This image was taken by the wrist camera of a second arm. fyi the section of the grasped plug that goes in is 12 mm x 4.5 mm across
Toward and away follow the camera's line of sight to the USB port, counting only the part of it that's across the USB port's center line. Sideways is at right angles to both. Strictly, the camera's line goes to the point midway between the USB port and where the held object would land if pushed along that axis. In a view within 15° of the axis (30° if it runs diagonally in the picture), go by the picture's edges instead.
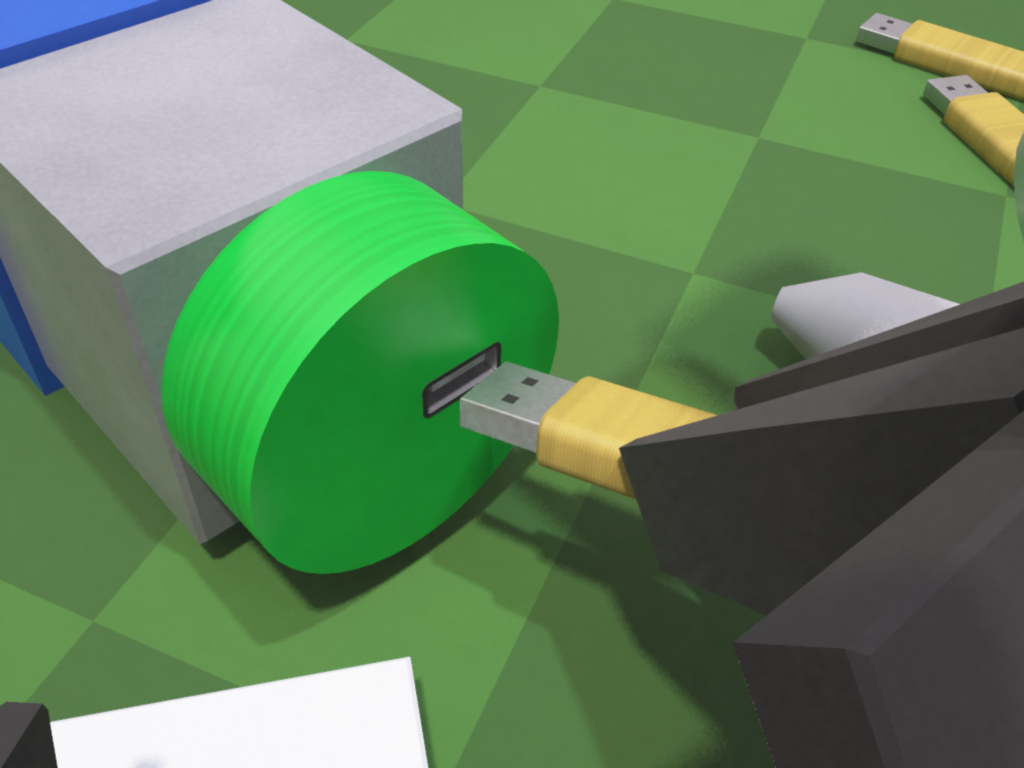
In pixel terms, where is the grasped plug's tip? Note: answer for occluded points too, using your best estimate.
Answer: (482, 392)
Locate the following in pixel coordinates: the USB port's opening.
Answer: (462, 379)
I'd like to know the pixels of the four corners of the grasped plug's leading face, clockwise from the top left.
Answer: (459, 397), (505, 360), (504, 388), (458, 427)
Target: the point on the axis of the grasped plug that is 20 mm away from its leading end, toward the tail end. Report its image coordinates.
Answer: (618, 437)
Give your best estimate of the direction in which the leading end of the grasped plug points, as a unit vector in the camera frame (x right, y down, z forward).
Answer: [-0.87, -0.28, 0.41]
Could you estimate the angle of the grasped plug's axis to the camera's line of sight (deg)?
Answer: 64.5°
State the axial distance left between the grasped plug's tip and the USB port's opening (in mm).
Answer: 4 mm
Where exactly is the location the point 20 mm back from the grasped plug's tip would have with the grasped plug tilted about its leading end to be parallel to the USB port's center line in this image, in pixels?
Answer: (589, 479)
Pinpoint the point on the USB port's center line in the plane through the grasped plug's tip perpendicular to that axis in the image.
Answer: (483, 396)
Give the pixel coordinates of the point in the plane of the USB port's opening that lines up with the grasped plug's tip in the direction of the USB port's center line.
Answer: (461, 375)
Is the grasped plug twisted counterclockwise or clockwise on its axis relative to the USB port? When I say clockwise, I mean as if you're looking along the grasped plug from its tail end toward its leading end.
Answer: Clockwise
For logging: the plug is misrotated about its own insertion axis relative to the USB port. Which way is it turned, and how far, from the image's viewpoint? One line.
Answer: clockwise 12.7 degrees
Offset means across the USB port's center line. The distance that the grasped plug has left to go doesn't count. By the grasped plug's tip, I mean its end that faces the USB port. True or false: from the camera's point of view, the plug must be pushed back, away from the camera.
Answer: True
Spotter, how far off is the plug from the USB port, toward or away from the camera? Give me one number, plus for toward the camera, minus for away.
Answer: +1 mm
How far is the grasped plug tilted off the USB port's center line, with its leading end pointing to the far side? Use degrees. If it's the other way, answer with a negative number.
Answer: -4.2
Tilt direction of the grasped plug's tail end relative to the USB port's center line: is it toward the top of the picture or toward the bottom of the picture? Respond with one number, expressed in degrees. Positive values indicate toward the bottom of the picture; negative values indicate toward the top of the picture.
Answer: -18.6
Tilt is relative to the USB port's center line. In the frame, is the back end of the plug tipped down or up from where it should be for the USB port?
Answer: up
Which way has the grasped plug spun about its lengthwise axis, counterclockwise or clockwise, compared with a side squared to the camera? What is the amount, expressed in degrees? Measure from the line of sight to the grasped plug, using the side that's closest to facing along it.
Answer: Counterclockwise, 34.4°
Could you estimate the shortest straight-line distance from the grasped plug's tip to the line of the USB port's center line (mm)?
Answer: 1 mm
